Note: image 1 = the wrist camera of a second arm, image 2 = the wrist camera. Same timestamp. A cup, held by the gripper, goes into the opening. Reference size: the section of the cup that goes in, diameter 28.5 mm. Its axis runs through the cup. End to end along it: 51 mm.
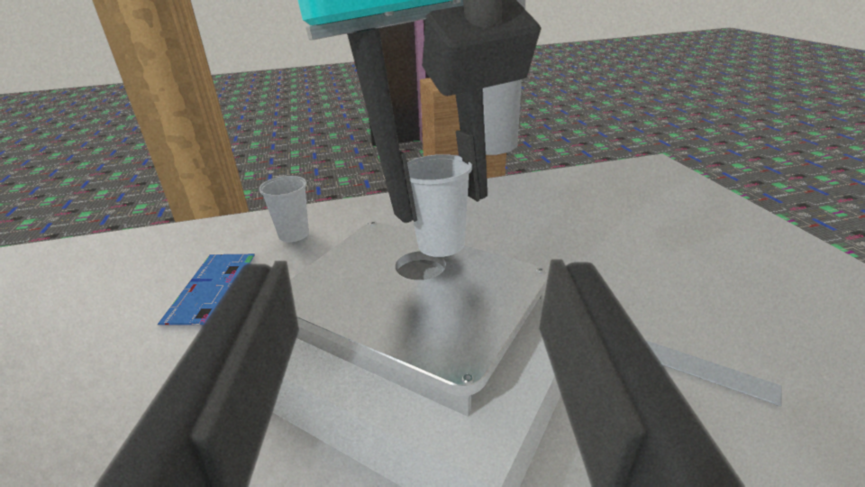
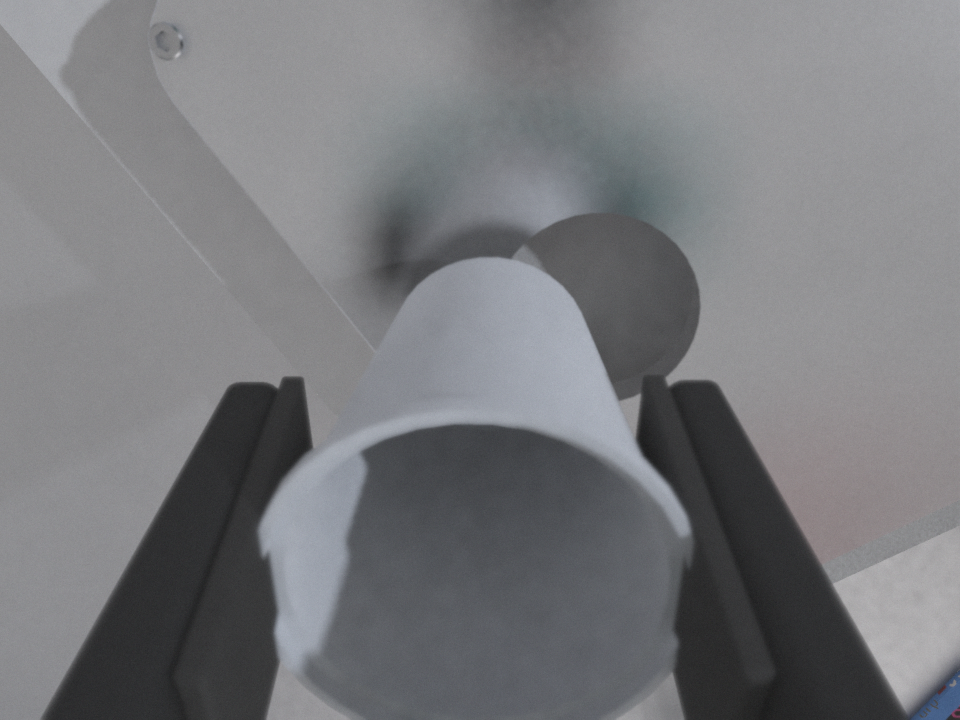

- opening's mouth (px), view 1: [420, 264]
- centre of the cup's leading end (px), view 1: [441, 244]
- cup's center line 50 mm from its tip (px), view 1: [435, 167]
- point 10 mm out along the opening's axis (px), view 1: [419, 251]
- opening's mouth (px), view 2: [596, 313]
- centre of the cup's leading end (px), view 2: [490, 349]
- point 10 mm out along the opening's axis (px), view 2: [601, 338]
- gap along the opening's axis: 0.0085 m
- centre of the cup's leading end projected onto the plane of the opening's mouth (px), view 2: [492, 327]
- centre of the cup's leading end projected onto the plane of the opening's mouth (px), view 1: [441, 256]
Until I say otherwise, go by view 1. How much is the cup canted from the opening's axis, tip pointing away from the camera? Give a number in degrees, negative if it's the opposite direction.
-2
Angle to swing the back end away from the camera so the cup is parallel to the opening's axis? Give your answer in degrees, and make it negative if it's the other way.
-2
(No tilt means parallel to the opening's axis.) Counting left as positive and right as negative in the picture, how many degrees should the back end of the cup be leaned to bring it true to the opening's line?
-2°
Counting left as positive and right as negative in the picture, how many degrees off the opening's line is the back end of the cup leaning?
2°
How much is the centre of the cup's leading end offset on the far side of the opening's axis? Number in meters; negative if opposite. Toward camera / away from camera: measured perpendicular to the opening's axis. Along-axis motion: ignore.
0.0087
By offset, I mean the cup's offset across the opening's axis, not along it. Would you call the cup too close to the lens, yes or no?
No
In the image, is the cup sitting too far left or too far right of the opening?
Right
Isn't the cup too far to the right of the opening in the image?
Yes
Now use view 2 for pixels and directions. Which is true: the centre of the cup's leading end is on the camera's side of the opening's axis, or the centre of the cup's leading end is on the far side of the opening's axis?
far side
